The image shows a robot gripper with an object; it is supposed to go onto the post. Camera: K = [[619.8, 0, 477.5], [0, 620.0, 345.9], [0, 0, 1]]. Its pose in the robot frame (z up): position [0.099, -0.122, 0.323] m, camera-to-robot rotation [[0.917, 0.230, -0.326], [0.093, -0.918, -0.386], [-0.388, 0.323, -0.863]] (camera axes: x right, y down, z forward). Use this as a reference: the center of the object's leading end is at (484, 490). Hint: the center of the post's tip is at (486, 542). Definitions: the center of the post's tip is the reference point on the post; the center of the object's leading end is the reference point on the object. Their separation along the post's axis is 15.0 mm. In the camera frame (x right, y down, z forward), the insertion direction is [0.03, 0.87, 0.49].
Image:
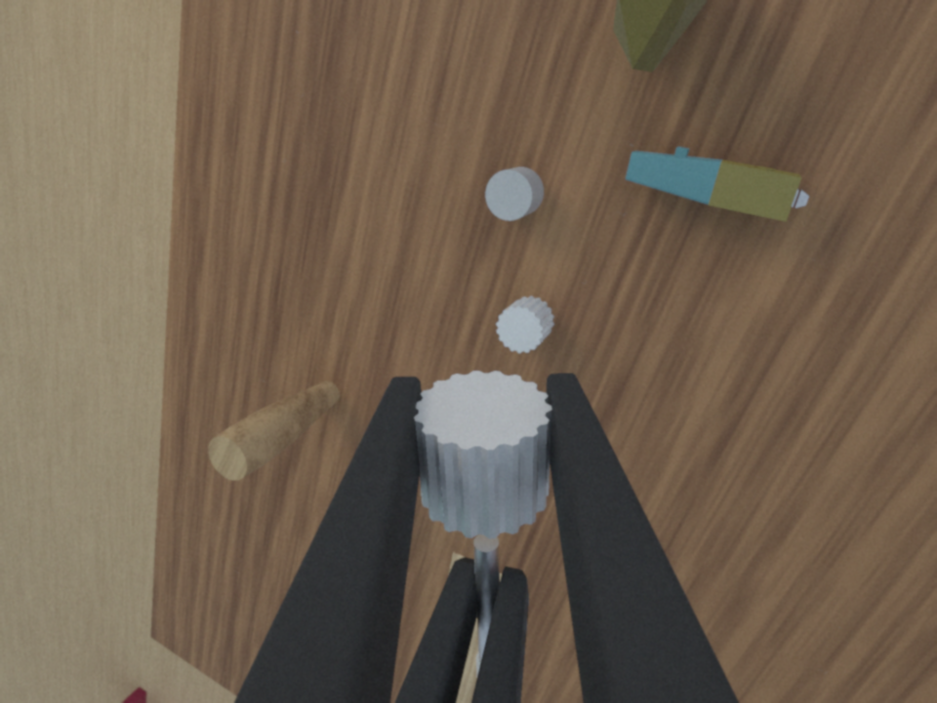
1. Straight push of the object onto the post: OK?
Yes. It's lined up and straight, so slide it straight on.
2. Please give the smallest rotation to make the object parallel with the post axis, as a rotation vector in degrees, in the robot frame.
[0, 0, 0]
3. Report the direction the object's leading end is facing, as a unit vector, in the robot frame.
[0.07, -0.99, -0.15]
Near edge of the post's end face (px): (486, 551)
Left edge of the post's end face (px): (473, 542)
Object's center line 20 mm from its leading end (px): (482, 413)
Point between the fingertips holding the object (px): (484, 403)
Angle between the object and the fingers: 90 degrees
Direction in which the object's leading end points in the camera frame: [0.03, 0.87, 0.49]
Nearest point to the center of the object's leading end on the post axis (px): (484, 490)
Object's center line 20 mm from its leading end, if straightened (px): (482, 413)
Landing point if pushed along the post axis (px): (486, 542)
